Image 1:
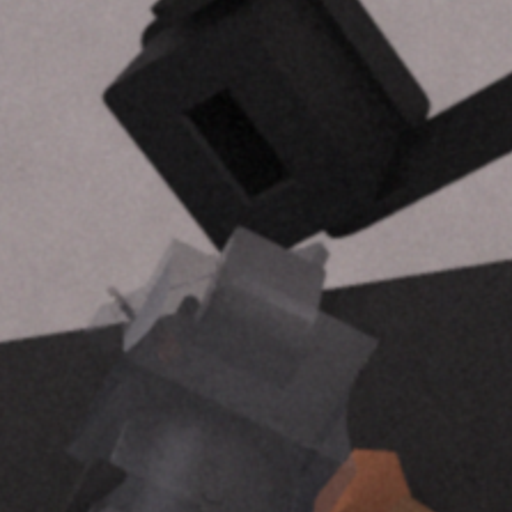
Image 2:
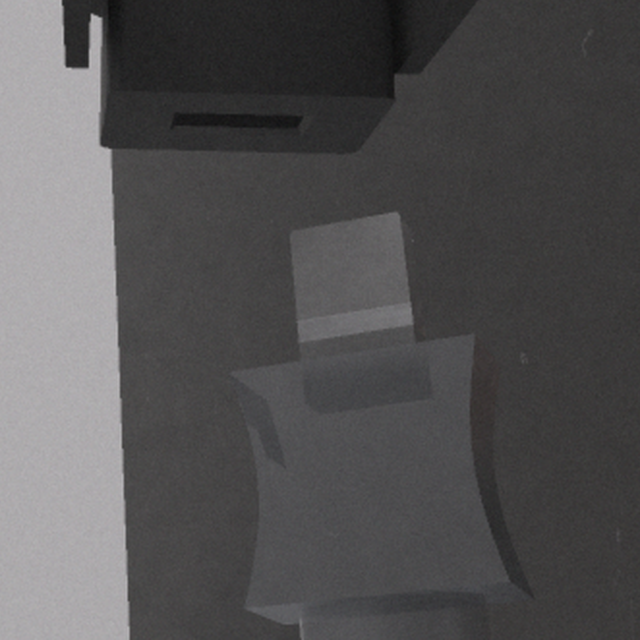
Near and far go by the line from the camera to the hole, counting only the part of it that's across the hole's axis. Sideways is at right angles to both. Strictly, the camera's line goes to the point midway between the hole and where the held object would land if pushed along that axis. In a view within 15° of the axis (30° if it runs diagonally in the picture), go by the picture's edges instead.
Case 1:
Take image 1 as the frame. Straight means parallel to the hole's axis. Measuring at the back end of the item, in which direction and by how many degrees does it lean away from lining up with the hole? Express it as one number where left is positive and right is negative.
-6°

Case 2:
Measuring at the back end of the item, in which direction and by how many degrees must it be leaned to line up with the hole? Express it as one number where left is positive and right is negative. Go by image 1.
+6°

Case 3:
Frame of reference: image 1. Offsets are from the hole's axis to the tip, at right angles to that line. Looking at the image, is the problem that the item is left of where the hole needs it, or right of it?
It's right of it.

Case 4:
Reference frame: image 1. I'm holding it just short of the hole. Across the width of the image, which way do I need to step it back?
To the left.

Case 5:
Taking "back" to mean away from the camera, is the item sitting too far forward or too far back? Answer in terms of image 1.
too far back

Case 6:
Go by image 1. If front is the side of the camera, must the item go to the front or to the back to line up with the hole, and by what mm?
To the front, 3.1 mm.

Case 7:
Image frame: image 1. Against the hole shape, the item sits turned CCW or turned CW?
CCW

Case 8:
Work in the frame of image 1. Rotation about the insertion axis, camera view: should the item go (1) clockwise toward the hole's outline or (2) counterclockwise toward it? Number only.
1

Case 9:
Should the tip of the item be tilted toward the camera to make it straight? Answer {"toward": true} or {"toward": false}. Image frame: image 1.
{"toward": true}

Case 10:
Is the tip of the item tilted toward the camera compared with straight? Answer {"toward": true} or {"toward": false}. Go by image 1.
{"toward": false}
